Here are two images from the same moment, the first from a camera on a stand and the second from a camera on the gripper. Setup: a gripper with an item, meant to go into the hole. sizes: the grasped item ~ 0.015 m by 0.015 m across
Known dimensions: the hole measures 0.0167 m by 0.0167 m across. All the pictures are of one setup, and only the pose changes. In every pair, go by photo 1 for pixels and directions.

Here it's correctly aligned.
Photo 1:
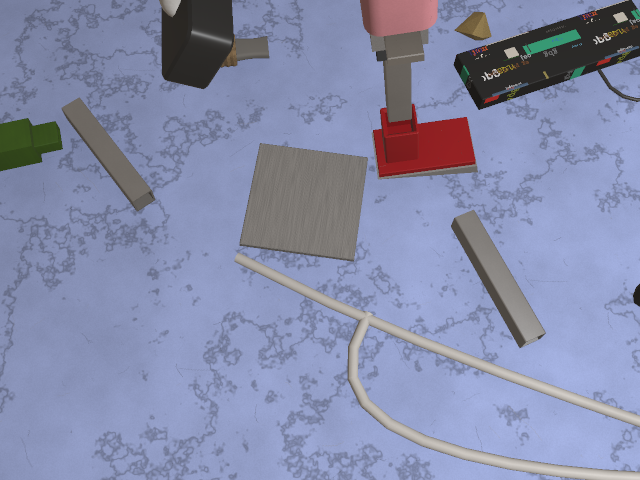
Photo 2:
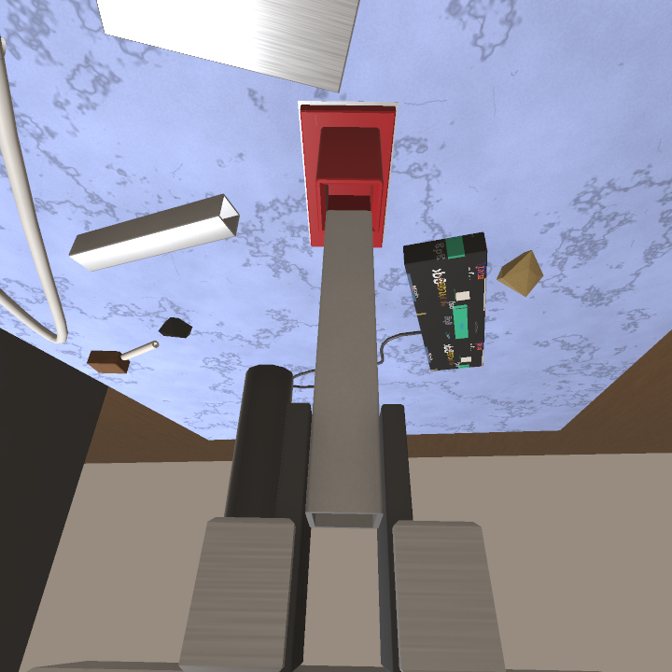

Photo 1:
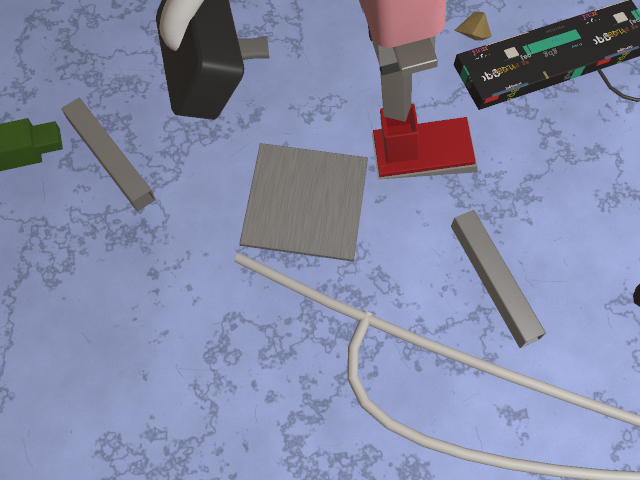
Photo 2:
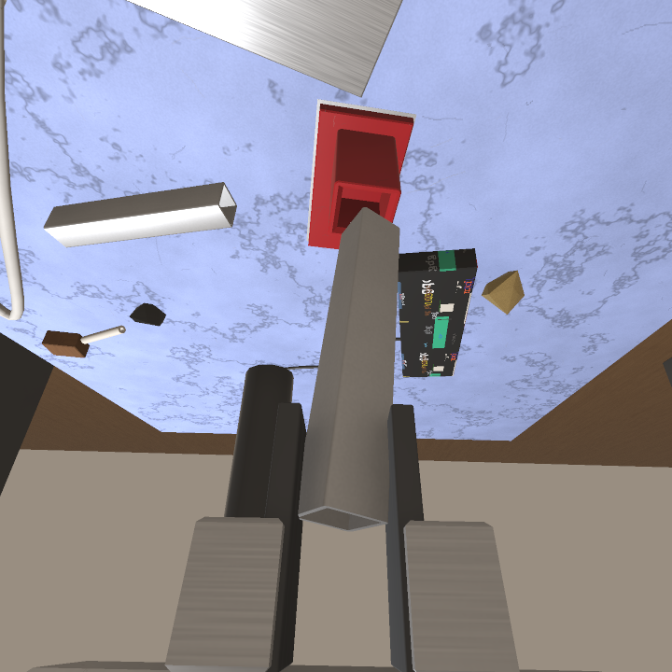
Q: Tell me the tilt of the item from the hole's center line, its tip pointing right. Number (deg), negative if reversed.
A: 0
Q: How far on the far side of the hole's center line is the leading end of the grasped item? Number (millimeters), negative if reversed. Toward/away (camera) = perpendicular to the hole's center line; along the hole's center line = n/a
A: 2.2
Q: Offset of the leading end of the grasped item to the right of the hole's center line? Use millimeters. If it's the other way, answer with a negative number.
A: -0.8
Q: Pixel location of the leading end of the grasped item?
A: (397, 108)
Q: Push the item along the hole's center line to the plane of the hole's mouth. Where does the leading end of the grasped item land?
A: (397, 117)
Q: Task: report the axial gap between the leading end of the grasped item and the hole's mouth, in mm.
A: 10.4 mm
